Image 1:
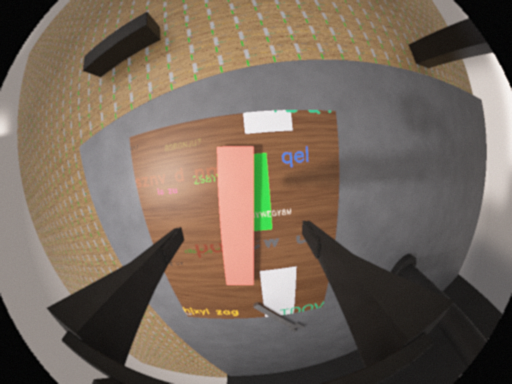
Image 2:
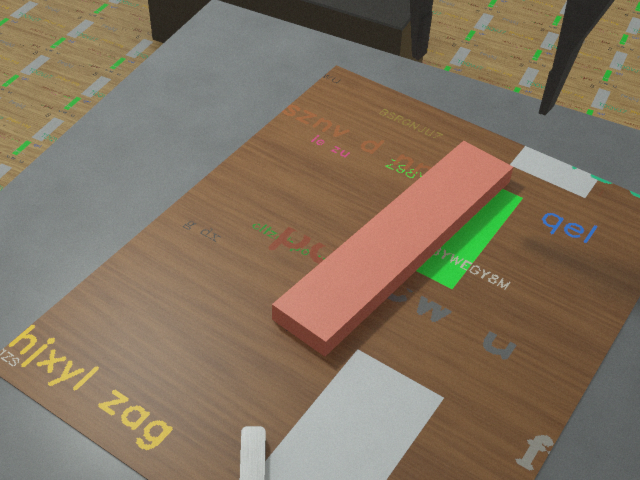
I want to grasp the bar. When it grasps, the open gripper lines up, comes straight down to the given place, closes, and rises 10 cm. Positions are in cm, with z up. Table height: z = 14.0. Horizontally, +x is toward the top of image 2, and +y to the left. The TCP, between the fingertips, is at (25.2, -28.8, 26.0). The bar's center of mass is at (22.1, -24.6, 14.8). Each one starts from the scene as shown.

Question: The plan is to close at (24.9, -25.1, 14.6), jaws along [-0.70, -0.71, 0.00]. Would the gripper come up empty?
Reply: No.

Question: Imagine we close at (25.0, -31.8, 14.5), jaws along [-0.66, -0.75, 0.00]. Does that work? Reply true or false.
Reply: false

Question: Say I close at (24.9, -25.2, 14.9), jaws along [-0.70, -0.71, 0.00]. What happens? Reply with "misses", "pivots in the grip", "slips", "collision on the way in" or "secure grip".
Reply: secure grip

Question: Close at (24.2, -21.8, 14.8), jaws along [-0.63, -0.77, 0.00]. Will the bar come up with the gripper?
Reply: No

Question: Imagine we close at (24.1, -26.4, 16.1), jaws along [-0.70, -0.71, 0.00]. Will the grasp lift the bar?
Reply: No

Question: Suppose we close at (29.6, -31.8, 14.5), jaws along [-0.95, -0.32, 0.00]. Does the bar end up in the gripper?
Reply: No.

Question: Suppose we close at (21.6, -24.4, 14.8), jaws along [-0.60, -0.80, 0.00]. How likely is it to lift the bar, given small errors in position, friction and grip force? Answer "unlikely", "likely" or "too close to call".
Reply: likely

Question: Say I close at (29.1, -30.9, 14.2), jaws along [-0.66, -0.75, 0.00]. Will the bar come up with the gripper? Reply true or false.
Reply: true

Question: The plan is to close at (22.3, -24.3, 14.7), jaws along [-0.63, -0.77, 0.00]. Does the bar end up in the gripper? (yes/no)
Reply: yes

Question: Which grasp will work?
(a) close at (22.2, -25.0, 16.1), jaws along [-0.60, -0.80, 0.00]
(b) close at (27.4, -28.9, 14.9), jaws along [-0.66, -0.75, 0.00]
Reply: (b)
